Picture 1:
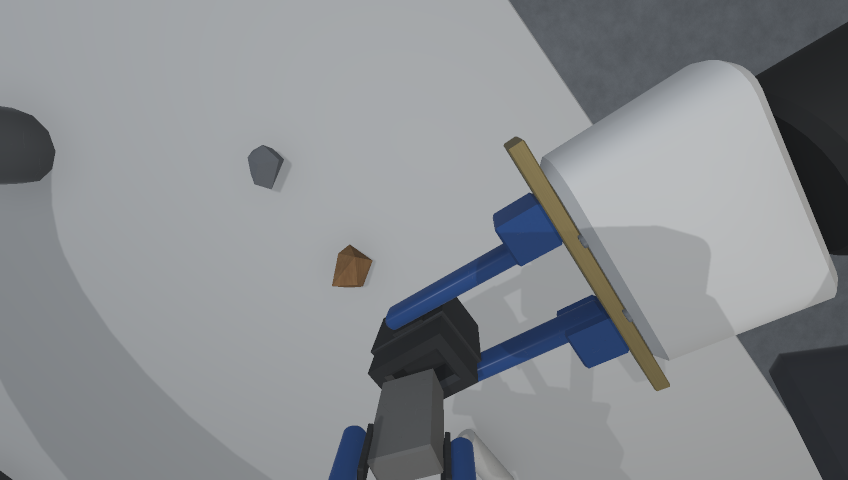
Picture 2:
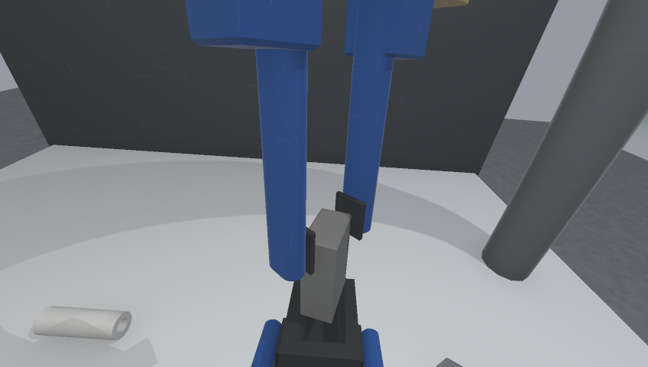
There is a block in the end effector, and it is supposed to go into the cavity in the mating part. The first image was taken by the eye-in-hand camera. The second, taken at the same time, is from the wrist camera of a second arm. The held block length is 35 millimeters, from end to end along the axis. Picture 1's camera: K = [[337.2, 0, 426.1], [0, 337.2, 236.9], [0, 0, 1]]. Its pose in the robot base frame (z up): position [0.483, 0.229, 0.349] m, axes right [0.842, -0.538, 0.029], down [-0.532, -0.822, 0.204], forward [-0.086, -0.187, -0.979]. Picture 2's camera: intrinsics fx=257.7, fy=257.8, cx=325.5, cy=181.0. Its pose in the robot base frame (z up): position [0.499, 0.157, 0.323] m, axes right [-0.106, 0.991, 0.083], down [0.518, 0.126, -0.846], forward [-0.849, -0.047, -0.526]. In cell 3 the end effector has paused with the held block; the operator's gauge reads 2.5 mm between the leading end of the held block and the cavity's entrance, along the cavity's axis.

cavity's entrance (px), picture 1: [422, 377]
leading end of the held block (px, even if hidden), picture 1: [413, 385]
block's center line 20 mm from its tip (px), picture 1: [408, 428]
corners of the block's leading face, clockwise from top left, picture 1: [386, 382], [431, 369], [440, 389], [395, 401]
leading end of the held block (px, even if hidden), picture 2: [324, 297]
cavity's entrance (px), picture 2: [322, 310]
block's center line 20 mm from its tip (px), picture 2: [326, 258]
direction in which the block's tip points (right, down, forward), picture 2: [-0.04, 0.91, 0.42]
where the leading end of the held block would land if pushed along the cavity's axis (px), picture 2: [324, 302]
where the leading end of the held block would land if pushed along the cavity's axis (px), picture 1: [414, 381]
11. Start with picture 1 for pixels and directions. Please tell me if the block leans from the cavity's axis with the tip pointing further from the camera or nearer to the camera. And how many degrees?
1° further
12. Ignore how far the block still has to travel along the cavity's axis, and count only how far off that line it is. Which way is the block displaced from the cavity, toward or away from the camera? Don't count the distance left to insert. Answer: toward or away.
away
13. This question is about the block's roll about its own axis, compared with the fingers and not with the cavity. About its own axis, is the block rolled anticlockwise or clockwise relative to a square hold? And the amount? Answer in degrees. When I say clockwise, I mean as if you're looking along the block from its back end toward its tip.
27° anticlockwise
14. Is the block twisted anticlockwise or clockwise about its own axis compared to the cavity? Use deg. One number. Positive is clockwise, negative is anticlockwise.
15
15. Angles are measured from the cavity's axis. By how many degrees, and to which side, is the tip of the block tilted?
3° to the left
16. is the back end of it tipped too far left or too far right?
right
